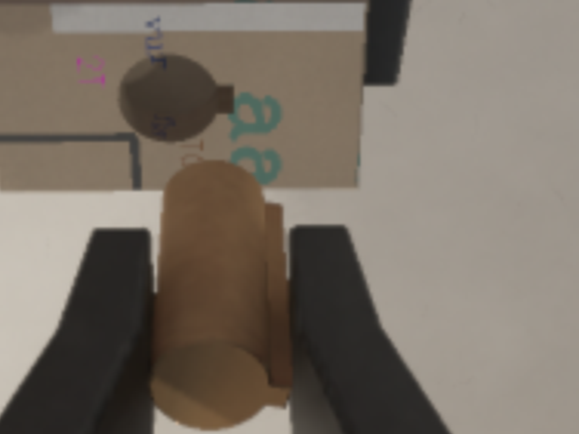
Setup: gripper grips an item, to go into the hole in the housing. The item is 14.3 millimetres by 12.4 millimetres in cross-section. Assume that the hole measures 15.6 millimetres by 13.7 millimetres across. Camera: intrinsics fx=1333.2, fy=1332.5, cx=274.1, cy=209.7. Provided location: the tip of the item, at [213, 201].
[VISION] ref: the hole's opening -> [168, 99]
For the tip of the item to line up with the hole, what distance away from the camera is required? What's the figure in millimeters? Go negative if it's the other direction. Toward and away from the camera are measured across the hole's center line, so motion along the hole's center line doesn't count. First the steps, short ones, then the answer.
Tip at [213, 201], hole at [168, 99]
Gap along the axis ≈ 23.6 mm
Pushed straight in, it lands at [215, 104]
Its miss has a component of 2.8 px away from the camera
Scale that way ≈ 6.48 px/mm
Offset = 2.8 / 6.48 = 0.4 mm
Answer: -0.4

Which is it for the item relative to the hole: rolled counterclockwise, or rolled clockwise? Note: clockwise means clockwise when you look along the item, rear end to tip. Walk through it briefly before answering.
Across its tip, its midline runs from [154, 191] to [271, 212]
Matched to the hole, that would run from [153, 202] to [273, 201]
So it's rolled about 13° clockwise
Answer: clockwise

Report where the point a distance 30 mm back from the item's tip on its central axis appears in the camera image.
[210, 366]

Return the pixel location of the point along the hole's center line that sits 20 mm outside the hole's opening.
[162, 180]

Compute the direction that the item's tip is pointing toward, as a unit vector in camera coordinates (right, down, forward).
[-0.03, -0.56, 0.83]

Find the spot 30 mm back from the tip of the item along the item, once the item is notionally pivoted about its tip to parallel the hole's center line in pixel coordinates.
[210, 366]

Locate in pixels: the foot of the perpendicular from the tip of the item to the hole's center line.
[161, 196]

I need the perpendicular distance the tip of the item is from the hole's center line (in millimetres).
6.3 mm
